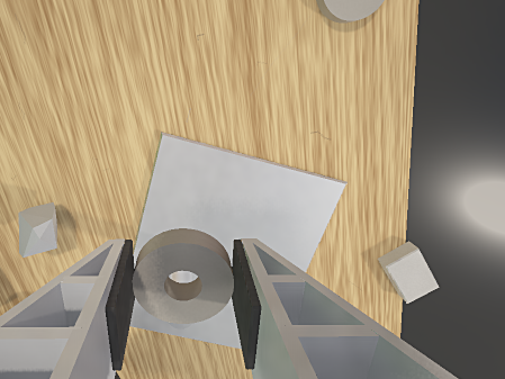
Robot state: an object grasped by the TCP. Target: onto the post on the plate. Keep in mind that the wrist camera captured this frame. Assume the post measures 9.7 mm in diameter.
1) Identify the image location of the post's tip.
[180, 318]
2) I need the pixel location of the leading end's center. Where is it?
[183, 268]
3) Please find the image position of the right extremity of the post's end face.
[193, 318]
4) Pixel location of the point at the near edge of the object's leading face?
[183, 227]
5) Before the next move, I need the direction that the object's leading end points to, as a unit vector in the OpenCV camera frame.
[0.00, -0.45, 0.89]
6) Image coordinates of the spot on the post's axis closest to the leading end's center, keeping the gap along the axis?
[180, 362]
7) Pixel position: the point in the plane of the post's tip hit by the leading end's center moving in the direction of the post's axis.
[183, 236]
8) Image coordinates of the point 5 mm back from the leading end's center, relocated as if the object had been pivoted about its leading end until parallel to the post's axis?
[183, 278]
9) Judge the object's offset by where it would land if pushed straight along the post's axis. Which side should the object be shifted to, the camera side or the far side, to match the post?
The far side, 34.8 mm.
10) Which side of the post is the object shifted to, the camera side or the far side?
The camera side, 34.8 mm.
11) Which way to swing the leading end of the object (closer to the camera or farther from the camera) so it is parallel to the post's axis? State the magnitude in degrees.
Farther, 5°
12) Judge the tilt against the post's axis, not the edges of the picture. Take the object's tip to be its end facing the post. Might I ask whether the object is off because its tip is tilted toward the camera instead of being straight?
Yes
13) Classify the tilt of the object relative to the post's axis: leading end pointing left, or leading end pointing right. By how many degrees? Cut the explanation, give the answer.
Right, 1°
